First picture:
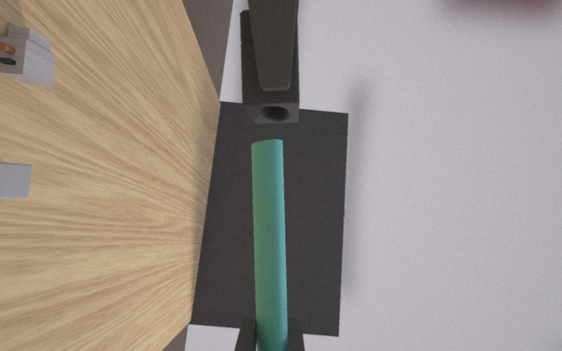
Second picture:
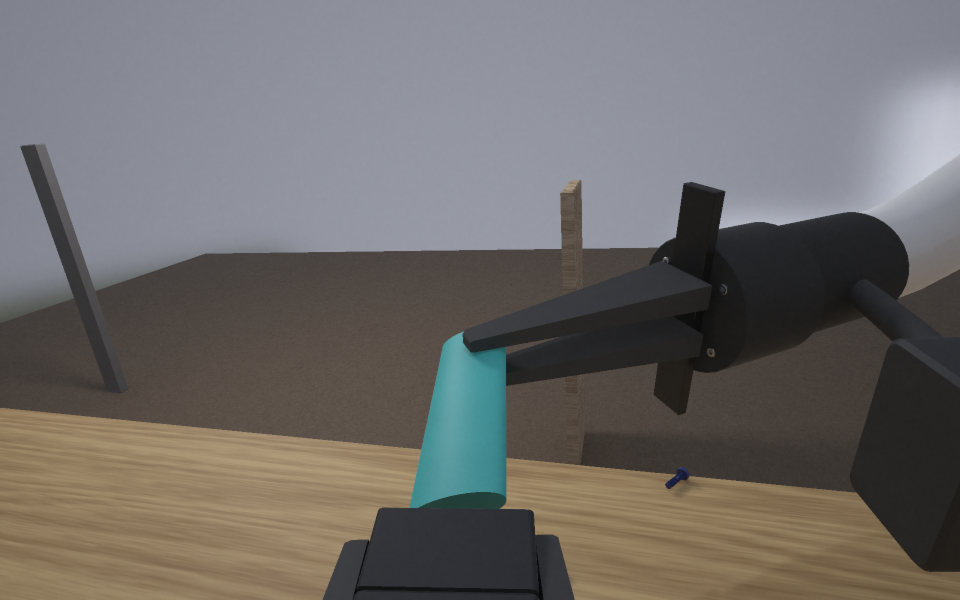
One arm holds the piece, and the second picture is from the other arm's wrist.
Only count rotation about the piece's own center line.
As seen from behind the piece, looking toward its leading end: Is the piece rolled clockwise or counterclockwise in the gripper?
clockwise
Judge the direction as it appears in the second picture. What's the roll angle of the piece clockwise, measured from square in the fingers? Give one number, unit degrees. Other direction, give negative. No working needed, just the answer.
-19
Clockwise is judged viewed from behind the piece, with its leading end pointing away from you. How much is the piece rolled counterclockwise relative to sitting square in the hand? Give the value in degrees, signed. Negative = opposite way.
-19
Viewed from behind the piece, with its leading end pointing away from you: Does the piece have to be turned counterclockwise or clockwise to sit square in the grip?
counterclockwise
